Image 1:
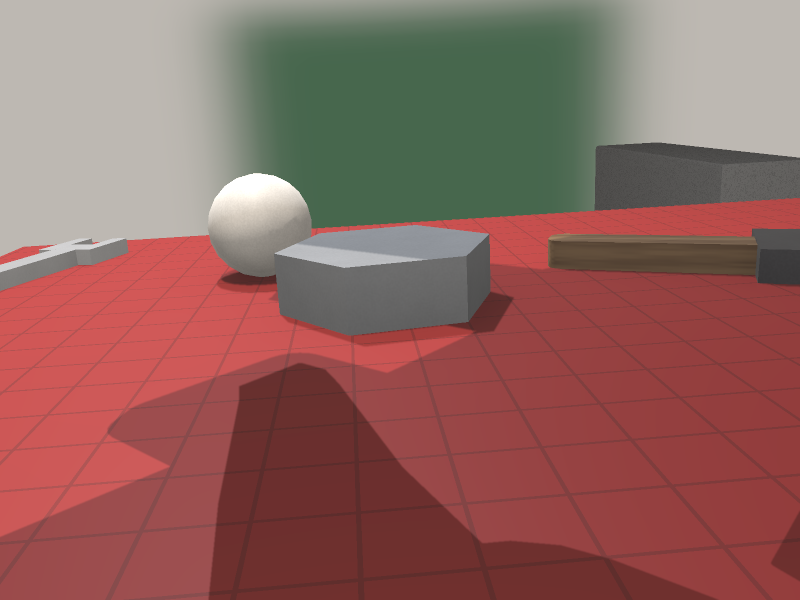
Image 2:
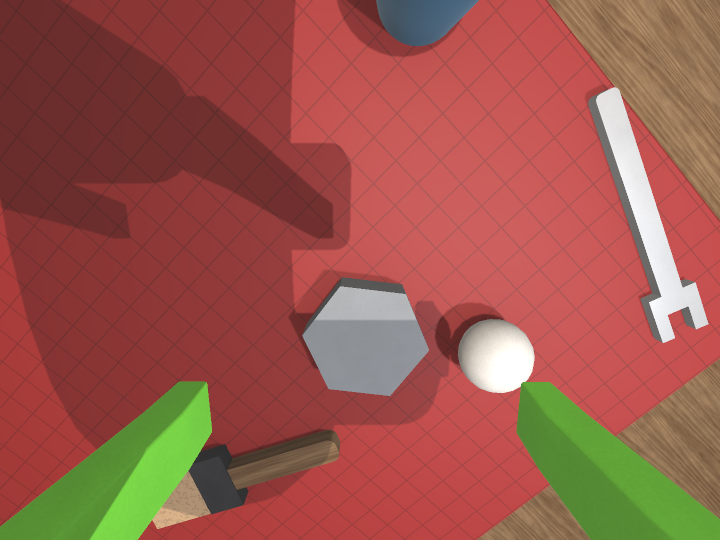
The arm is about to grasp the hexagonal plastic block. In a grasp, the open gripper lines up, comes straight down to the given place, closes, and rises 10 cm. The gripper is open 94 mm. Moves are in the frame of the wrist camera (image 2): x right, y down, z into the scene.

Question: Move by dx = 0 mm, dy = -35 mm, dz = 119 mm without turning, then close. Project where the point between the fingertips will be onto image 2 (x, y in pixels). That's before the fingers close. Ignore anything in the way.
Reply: [362, 281]

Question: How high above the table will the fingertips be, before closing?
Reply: 21 mm

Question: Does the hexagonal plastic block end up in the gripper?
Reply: No.

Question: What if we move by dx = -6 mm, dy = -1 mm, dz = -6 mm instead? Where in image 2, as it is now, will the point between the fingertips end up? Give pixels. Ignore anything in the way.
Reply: [342, 412]

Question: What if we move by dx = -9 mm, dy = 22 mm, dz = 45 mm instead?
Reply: [340, 422]

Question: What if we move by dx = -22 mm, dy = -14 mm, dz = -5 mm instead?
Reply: [289, 367]

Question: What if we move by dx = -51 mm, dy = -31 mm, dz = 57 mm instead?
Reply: [250, 294]
